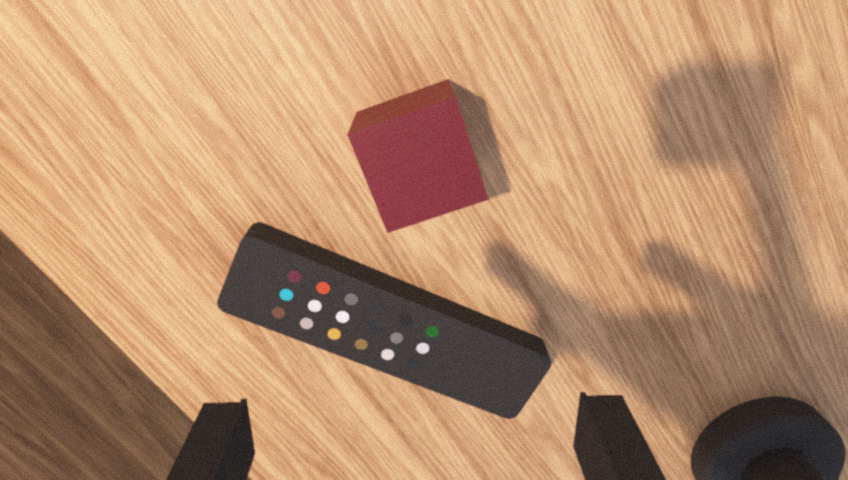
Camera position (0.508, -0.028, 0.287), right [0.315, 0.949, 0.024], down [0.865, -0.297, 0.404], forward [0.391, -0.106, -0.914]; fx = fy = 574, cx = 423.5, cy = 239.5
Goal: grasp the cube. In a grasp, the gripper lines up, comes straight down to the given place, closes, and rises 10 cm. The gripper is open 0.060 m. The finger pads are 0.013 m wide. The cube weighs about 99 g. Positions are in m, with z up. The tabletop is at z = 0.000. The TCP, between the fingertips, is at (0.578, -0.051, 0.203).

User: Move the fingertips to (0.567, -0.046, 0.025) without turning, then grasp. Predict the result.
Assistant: It's held firmly, and lifts cleanly.

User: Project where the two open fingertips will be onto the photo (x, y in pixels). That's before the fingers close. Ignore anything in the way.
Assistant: (346, 132) and (477, 131)

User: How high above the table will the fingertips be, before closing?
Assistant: 0.025 m

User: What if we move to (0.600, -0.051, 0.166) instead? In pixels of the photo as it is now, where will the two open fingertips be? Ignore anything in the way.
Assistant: (323, 385) and (555, 381)

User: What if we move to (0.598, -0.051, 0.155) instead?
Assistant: (326, 355) and (544, 351)

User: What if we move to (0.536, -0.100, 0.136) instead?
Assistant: (80, 184) and (301, 182)

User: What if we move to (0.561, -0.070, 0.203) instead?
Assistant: (108, 382) and (450, 376)

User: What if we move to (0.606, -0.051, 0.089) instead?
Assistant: (356, 270) and (512, 268)
